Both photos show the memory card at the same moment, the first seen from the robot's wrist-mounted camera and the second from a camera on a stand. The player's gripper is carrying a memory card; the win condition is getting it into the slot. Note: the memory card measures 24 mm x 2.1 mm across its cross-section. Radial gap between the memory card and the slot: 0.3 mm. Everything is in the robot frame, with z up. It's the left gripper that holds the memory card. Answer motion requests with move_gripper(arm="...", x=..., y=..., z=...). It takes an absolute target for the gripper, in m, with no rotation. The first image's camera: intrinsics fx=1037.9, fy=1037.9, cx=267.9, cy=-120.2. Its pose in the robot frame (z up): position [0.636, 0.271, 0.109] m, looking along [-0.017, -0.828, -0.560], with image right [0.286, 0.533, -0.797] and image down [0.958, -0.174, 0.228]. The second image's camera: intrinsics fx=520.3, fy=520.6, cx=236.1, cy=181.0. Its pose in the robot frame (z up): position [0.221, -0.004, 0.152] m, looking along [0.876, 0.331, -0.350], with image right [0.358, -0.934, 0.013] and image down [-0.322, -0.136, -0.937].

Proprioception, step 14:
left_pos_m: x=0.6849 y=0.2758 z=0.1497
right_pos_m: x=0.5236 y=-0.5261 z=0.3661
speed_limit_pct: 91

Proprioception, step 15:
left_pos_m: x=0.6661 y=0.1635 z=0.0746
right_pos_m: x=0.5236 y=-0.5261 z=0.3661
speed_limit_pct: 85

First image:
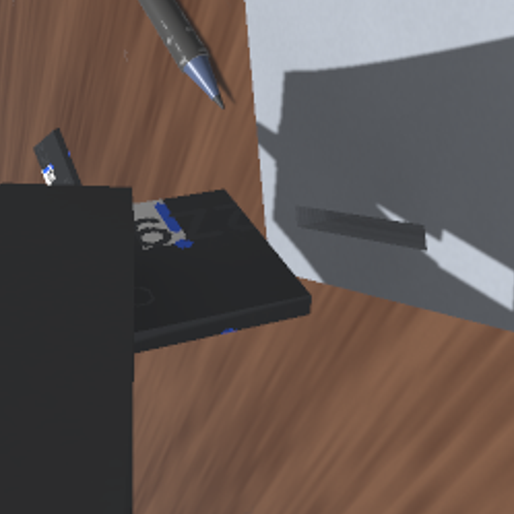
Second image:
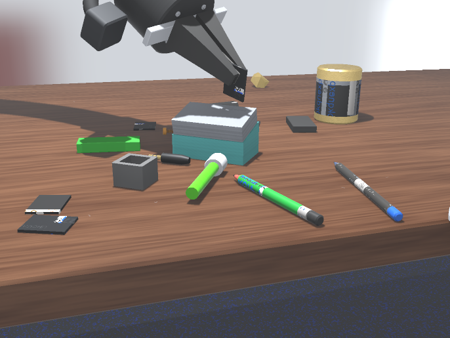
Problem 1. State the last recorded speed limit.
85%
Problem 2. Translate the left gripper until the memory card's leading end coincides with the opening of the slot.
move_gripper(arm="left", x=0.6691, y=0.1636, z=0.0626)
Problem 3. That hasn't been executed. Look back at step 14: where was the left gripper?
x=0.6849 y=0.2758 z=0.1497
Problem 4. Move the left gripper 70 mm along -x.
move_gripper(arm="left", x=0.5961, y=0.1635, z=0.0746)
